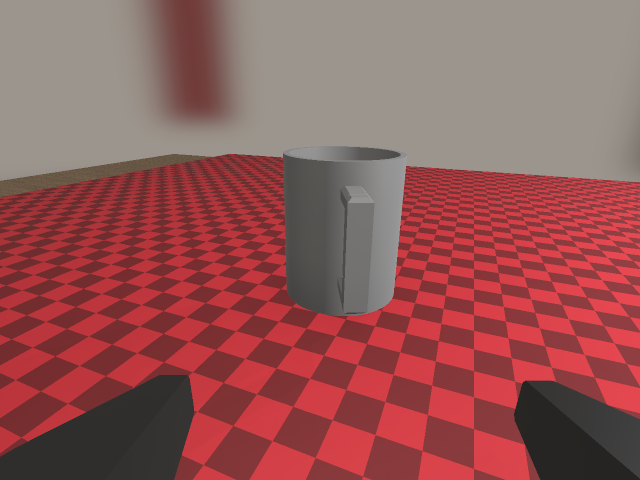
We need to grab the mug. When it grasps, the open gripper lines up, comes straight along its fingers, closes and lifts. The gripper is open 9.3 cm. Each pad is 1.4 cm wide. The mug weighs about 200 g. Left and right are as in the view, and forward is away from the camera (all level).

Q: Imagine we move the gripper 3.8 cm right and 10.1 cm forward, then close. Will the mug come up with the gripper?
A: Yes.

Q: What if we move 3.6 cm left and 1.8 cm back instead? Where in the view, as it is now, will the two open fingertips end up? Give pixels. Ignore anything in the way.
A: (16, 449) and (407, 455)

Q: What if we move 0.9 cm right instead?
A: (223, 393) and (549, 398)

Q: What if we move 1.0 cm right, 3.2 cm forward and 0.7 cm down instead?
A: (249, 344) and (495, 348)

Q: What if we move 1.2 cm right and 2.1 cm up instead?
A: (229, 333) and (581, 338)

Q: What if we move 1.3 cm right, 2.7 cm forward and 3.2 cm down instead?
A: (257, 403) and (496, 407)
